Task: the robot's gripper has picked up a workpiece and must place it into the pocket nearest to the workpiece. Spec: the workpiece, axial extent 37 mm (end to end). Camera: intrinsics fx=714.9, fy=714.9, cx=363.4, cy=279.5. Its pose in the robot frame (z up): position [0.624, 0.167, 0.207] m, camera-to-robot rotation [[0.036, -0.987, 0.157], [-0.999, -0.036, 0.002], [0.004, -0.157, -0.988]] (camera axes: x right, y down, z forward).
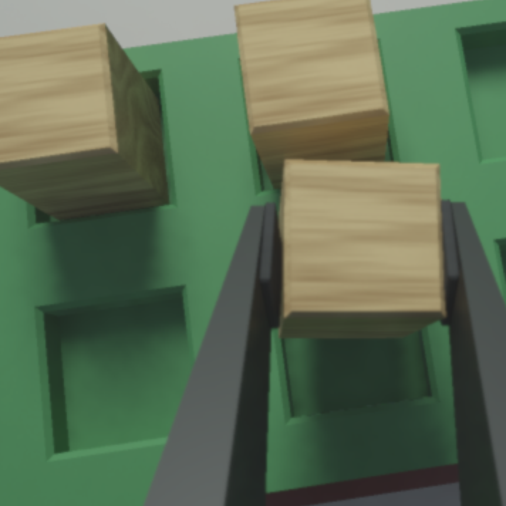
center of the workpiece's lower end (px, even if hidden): [340, 277]
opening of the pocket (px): [351, 336]
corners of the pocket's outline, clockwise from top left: [271, 277], [410, 257], [432, 396], [290, 418]
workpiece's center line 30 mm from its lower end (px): [359, 246]
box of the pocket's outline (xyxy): [271, 257, 432, 418]
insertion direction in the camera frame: [0.00, 0.16, 0.99]
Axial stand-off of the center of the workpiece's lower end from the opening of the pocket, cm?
Can't tell exactly from nearly end-on: probably 0.00 to 0.90 cm. A look from the side would settle it.
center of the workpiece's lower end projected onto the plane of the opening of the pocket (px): [340, 280]
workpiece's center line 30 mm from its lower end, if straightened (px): [334, 248]
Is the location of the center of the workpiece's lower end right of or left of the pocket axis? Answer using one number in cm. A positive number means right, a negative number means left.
-0.23
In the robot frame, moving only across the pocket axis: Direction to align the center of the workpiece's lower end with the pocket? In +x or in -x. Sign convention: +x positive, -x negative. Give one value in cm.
-1.18
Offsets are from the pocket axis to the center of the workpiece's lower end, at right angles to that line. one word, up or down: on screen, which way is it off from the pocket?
up
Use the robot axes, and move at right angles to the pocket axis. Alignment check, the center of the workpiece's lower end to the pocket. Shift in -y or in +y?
-y
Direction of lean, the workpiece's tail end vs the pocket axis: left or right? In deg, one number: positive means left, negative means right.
-7.9
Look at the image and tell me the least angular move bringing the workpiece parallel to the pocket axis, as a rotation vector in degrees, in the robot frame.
[-8, -1, 0]
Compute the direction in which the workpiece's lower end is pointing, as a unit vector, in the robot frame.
[-0.02, 0.14, -0.99]
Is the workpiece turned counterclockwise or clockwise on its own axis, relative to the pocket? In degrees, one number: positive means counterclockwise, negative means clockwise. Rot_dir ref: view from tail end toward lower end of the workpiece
-7.5
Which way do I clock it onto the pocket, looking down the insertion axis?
Counterclockwise
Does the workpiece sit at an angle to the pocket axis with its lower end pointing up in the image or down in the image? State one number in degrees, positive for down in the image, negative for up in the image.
+0.9
